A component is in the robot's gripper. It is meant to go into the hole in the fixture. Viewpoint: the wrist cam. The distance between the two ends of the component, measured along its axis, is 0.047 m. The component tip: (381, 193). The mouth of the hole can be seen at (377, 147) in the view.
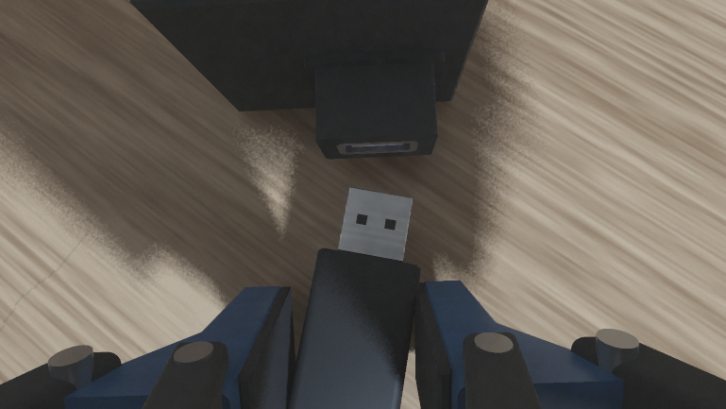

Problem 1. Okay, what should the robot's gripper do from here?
Swing the component's back end 11.8° right, pivoting on its leading end. Twist it 2.7° counterclockwise, as seen from its back end. Shift the component 5.0 mm towards the camera. Then guide it straight in.
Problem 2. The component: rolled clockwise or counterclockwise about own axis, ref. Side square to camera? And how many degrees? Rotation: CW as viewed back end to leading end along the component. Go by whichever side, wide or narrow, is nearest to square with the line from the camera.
counterclockwise, 0.5°
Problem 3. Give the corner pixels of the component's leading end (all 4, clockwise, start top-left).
(349, 186), (413, 197), (411, 200), (350, 190)
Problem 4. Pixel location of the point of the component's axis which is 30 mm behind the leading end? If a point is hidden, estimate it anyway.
(352, 358)
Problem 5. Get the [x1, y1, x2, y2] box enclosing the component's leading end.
[349, 186, 413, 200]
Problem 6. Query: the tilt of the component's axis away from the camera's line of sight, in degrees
80.8°
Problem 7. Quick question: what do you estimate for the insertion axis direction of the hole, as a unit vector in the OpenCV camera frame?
[-0.03, -0.98, 0.21]
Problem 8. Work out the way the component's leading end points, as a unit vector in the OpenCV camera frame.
[0.18, -0.97, 0.19]
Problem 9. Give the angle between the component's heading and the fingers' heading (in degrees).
69.9°
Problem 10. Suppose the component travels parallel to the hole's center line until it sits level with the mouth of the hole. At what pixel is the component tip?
(379, 154)
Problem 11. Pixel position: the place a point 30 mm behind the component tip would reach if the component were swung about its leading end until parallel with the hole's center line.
(387, 361)
